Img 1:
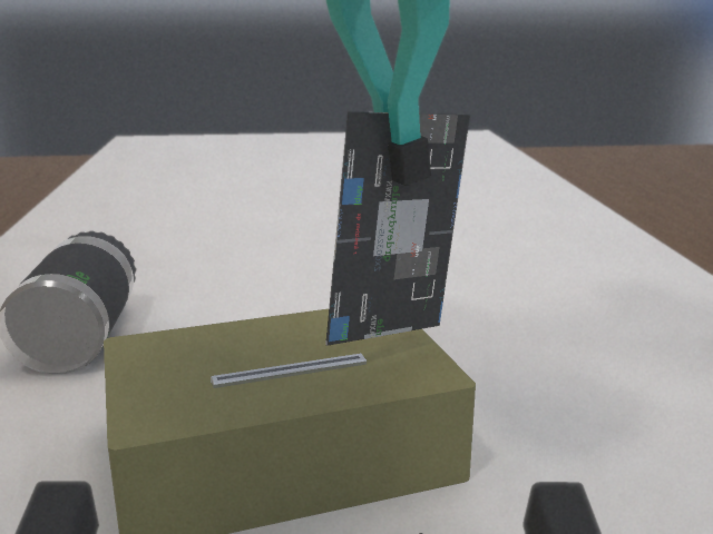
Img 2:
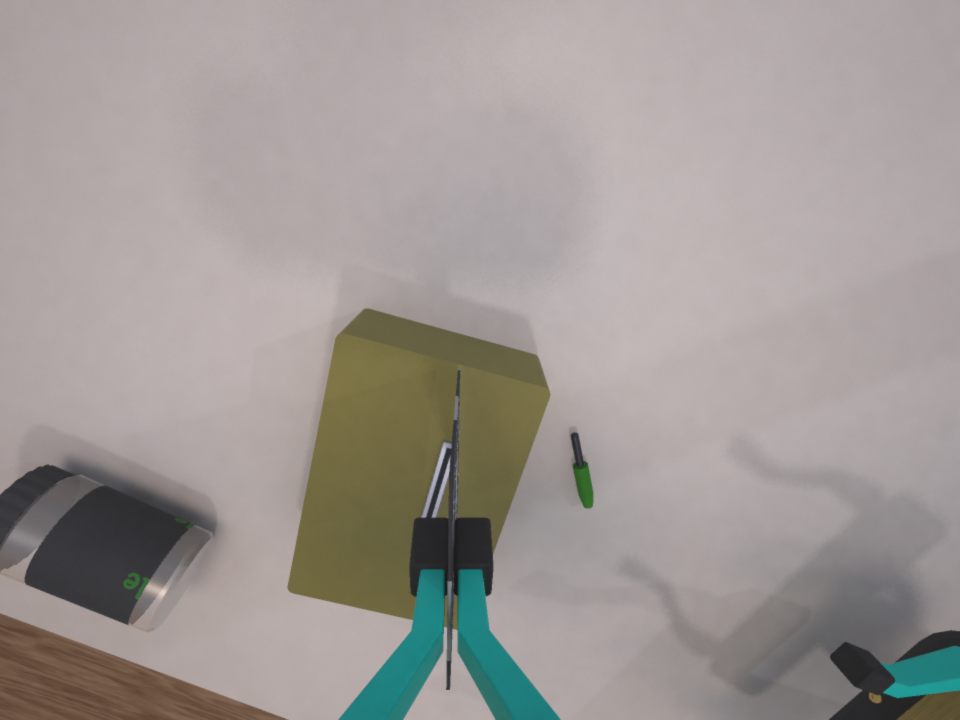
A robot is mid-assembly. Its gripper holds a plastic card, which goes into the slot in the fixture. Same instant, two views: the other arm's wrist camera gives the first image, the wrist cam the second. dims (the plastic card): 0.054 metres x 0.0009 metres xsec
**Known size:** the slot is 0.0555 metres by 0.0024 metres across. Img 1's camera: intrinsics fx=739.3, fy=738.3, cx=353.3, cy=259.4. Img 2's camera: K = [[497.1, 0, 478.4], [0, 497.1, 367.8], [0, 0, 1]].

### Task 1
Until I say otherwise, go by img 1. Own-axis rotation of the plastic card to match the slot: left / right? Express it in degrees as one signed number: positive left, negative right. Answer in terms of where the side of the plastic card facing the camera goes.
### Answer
14
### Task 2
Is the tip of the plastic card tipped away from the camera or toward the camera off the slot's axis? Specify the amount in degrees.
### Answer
toward, 2°
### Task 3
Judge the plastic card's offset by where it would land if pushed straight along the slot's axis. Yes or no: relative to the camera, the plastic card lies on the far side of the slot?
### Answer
Yes
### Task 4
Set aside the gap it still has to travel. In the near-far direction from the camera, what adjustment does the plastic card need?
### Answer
Move it nearer the camera.
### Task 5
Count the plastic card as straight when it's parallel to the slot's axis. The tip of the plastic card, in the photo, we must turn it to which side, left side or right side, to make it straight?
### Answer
right
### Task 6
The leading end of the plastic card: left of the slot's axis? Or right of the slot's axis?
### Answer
right
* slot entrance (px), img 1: (290, 367)
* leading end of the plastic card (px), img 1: (385, 335)
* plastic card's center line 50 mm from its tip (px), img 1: (400, 211)
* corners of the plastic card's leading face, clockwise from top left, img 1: (328, 344), (435, 325), (437, 326), (329, 345)
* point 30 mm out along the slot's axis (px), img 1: (288, 294)
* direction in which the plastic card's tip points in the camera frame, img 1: [-0.10, 0.95, 0.31]
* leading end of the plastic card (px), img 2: (458, 437)
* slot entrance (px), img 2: (432, 503)
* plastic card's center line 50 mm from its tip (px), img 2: (454, 503)
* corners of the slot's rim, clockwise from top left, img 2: (446, 447), (452, 449), (420, 555), (415, 554)
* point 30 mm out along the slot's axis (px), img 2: (425, 552)
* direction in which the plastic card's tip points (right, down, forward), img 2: [-0.02, -0.25, 0.97]
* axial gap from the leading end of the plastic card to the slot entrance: 8 mm
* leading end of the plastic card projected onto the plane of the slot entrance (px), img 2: (459, 427)
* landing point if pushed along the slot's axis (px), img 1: (385, 354)
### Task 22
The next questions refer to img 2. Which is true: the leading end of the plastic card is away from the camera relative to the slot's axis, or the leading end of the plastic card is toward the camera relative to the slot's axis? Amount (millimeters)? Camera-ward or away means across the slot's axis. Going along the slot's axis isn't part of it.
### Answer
toward, 37 mm
